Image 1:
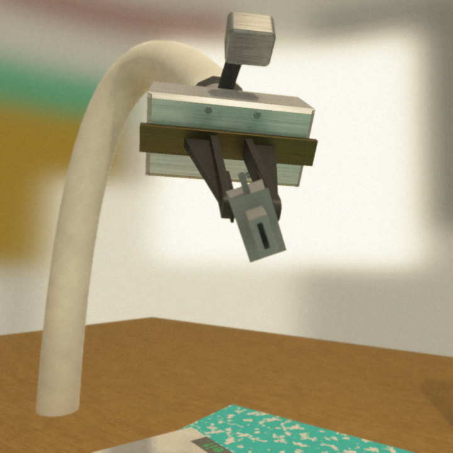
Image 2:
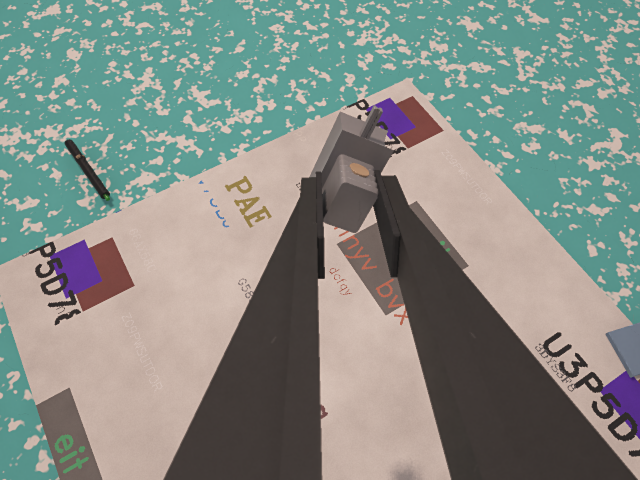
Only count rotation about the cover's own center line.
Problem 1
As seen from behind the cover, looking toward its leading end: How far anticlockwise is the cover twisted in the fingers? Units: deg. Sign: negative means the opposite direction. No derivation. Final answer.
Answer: -24

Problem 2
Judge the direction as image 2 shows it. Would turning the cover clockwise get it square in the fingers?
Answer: no

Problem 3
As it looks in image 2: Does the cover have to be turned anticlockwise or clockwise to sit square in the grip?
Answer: anticlockwise

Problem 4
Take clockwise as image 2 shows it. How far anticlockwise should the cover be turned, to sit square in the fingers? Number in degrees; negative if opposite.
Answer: 24
